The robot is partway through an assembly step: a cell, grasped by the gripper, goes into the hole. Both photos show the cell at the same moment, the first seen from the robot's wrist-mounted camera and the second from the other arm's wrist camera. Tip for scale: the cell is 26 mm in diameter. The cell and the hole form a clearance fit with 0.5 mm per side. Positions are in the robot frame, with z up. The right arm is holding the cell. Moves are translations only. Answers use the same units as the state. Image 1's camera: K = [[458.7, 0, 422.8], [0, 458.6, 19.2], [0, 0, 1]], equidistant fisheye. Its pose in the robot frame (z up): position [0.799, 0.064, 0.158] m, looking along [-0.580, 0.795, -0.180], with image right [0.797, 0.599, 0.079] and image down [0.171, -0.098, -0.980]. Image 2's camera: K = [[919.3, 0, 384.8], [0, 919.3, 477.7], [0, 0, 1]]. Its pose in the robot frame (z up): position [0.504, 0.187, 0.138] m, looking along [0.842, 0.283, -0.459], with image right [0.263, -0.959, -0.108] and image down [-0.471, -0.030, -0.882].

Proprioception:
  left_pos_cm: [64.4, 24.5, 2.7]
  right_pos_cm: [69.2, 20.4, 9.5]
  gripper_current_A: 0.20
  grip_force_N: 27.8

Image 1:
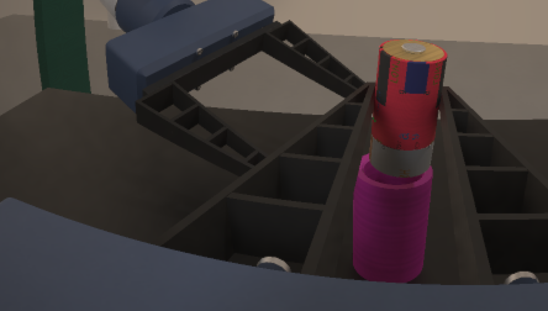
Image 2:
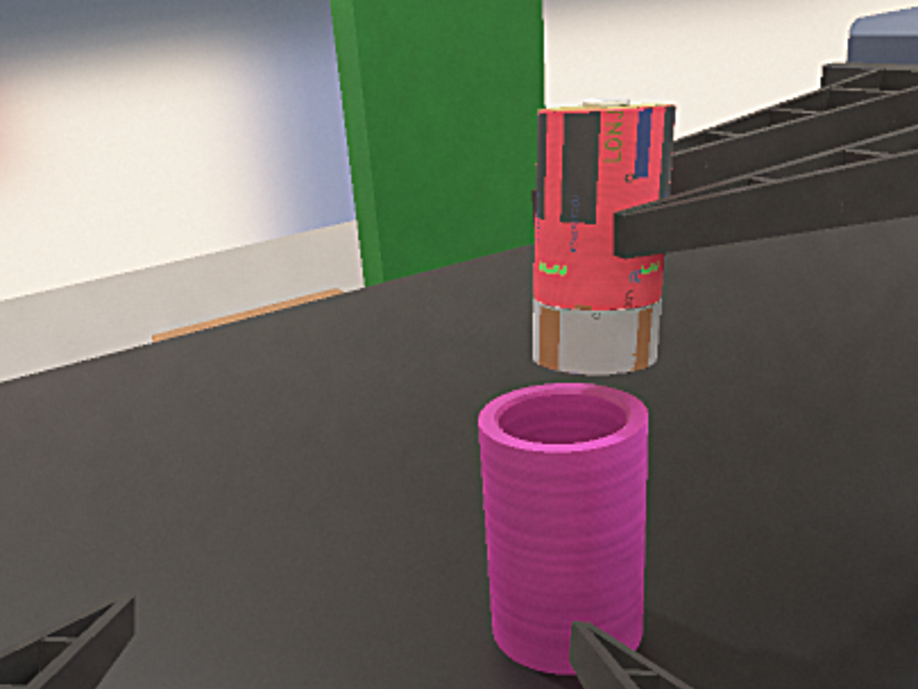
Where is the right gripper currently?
[69.2, 20.4, 9.5]

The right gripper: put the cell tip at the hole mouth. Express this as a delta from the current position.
[-0.8, 0.6, -1.0]
